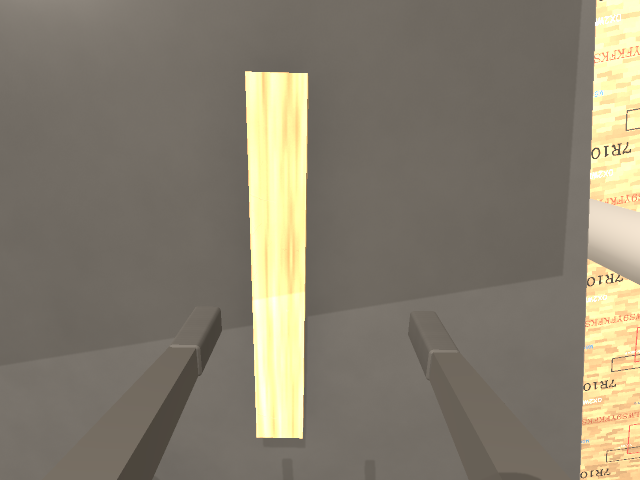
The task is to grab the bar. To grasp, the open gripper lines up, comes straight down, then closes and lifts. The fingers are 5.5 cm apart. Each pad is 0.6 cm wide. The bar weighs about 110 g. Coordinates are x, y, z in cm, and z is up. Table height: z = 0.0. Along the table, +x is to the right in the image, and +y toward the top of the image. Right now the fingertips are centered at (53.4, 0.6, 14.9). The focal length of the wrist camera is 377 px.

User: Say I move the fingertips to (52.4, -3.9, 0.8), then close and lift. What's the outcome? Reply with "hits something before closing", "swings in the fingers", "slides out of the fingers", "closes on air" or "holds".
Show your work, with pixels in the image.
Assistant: Open fingertips: (262, 275) and (343, 276)
Their height above the table: 0.8 cm
Way in: a finger hits the bar at (258, 277).
Answer: hits something before closing
